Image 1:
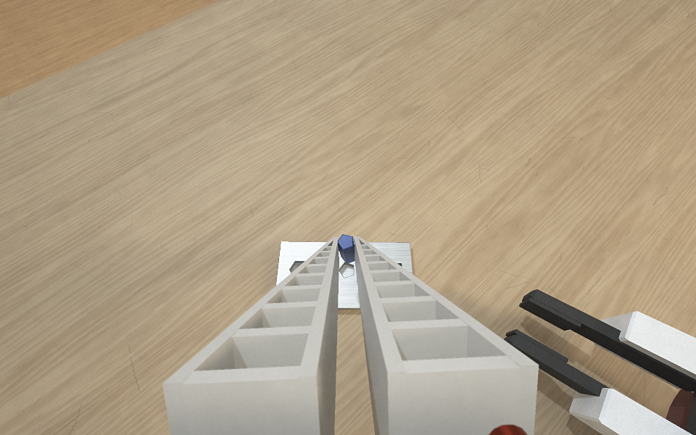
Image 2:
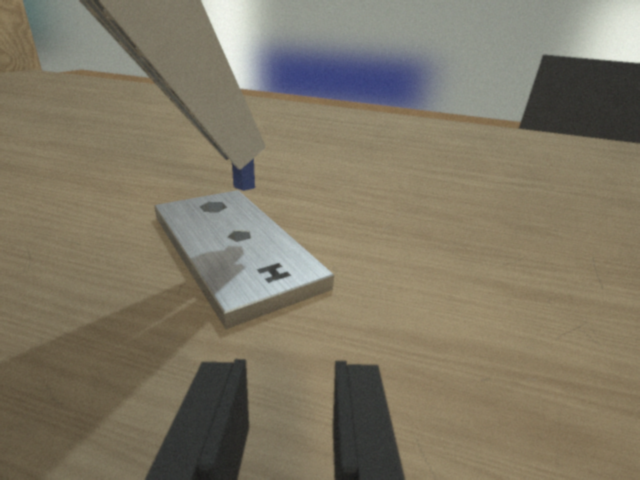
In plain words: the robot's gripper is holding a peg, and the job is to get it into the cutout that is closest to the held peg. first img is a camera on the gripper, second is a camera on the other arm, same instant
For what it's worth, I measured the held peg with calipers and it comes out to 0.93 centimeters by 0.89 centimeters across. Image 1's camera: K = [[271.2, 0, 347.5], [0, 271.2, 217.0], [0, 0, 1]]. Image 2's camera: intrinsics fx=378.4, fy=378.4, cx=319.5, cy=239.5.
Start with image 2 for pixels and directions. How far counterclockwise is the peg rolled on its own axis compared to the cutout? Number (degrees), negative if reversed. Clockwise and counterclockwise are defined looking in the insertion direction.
3

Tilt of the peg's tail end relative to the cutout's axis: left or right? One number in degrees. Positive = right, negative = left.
-1

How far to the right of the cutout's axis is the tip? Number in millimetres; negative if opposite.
3.2

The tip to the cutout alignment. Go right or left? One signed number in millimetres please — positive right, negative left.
-3.2
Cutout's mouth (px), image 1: [346, 269]
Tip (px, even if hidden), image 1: [348, 256]
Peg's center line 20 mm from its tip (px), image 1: [346, 247]
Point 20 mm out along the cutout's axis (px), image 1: [346, 262]
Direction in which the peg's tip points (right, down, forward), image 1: [0.06, 0.40, 0.91]
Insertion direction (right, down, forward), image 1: [0.01, 0.40, 0.92]
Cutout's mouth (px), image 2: [239, 235]
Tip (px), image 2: [244, 187]
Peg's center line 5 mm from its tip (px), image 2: [244, 176]
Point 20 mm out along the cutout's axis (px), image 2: [237, 195]
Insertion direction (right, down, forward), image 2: [-0.07, 0.86, 0.50]
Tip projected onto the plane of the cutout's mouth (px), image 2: [246, 235]
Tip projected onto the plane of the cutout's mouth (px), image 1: [349, 266]

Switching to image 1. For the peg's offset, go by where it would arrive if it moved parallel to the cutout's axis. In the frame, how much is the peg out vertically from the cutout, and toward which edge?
2.8 mm, toward the top edge

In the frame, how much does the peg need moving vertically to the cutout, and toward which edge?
2.8 mm, toward the bottom edge

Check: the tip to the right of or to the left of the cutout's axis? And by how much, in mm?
1.7 mm right
